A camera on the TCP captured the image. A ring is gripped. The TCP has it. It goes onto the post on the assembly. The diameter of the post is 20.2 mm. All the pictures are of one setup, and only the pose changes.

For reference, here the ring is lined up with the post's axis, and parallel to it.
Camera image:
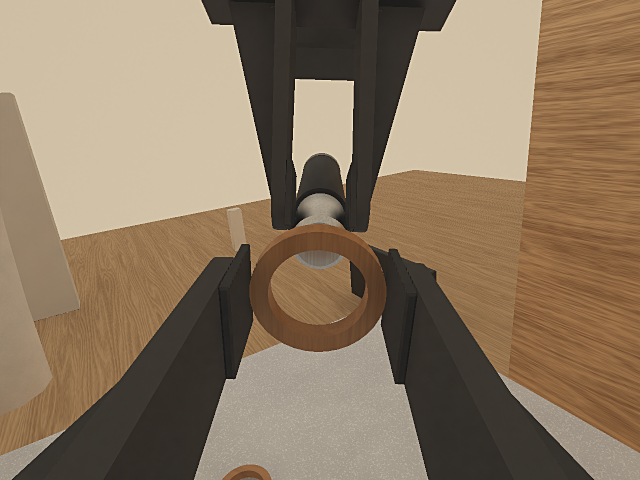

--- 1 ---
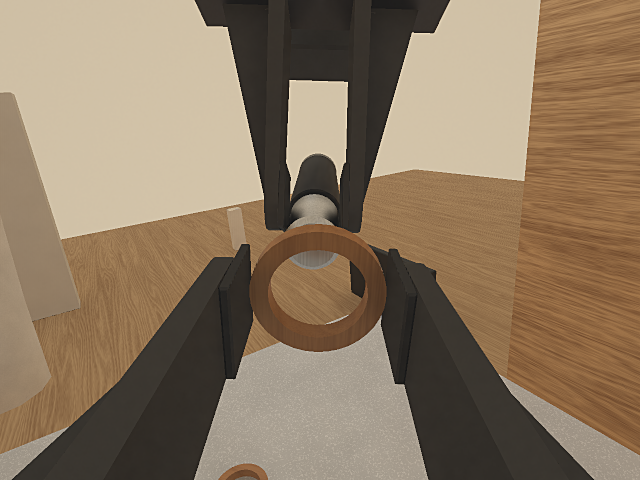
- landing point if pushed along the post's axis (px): x=319, y=244
